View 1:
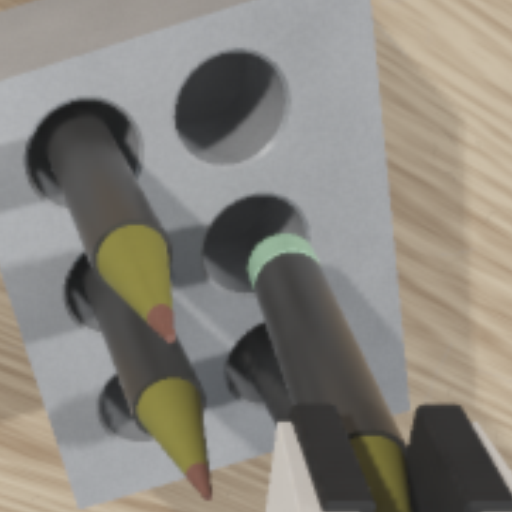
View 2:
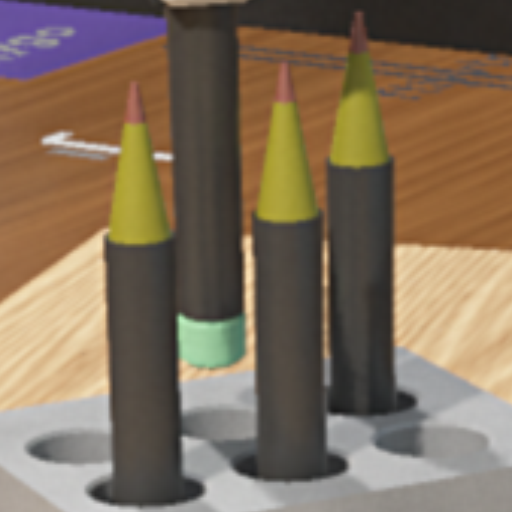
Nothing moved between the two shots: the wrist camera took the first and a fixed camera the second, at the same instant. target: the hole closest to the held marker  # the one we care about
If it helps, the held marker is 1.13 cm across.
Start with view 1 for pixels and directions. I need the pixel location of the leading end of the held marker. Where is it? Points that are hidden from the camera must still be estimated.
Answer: (280, 263)
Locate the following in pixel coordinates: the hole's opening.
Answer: (255, 247)
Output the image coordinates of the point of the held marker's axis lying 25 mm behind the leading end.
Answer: (307, 327)
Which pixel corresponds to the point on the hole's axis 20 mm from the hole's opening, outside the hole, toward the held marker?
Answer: (289, 296)
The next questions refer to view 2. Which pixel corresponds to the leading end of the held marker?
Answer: (213, 357)
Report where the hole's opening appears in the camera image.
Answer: (225, 421)
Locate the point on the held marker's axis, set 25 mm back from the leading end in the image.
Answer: (208, 216)
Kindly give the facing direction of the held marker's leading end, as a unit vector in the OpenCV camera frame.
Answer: [0.06, 0.84, 0.54]
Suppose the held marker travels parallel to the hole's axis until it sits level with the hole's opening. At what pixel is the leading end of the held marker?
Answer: (214, 420)
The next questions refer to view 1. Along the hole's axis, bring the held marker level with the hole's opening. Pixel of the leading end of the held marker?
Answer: (262, 238)
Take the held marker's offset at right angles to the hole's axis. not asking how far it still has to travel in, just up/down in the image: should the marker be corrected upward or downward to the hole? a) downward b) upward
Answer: a
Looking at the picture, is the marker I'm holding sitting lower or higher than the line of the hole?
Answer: higher
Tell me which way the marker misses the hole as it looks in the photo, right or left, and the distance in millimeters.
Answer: Right, 1 millimeter
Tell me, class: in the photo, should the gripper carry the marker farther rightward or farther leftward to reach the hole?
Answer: It should carry it farther leftward.
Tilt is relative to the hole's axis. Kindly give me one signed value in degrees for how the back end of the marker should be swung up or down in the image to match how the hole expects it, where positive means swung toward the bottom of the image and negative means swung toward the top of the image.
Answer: +2°
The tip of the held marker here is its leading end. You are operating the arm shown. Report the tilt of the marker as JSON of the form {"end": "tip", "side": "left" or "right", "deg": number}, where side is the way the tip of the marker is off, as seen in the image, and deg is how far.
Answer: {"end": "tip", "side": "right", "deg": 8}
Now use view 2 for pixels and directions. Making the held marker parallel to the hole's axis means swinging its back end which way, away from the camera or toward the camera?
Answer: away
